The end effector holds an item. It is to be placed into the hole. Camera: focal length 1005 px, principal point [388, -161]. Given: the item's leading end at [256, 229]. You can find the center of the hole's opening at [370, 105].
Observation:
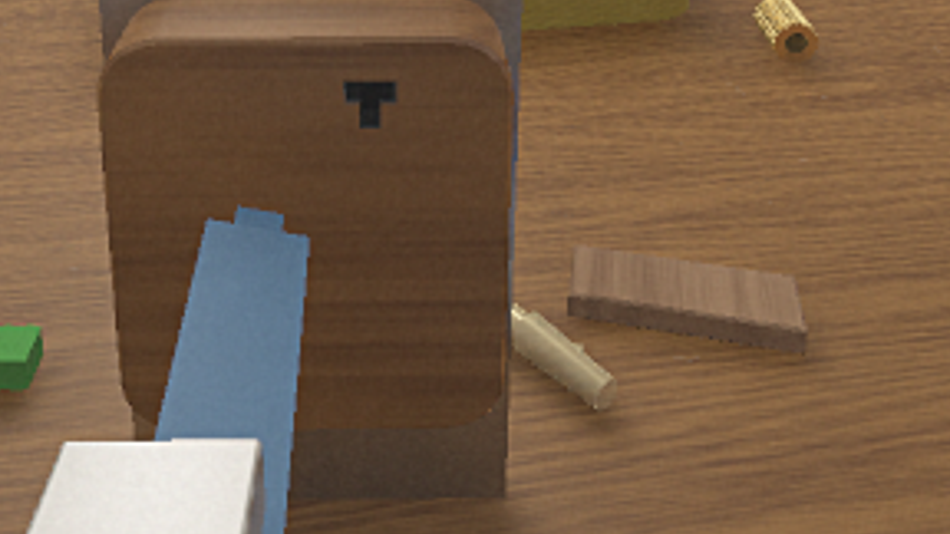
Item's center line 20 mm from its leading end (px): [237, 348]
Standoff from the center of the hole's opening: 11.2 mm
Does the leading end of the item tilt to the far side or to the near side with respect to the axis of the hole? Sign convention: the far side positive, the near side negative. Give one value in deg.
-1
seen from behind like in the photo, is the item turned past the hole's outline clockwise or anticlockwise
clockwise
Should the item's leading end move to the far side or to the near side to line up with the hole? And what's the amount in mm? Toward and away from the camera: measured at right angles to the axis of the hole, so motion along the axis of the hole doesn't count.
Near side, 12.8 mm
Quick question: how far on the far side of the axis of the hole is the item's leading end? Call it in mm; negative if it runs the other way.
12.8
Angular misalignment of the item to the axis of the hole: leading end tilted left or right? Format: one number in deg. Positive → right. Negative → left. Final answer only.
-1
